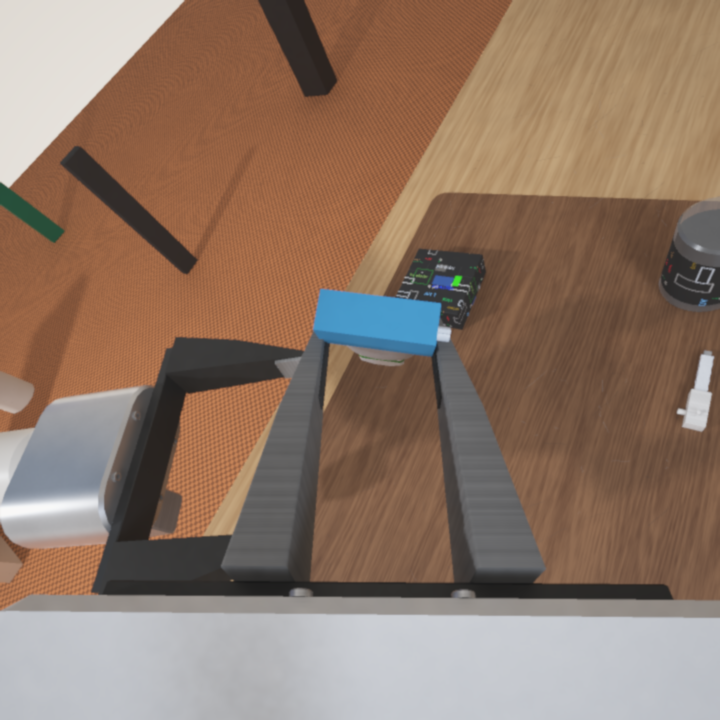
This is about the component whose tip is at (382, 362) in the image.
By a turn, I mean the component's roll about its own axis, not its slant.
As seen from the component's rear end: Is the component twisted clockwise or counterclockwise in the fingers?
Clockwise
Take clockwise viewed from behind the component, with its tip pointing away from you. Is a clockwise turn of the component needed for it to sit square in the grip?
No
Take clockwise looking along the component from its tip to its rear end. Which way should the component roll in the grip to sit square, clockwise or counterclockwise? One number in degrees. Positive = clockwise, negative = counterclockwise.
9
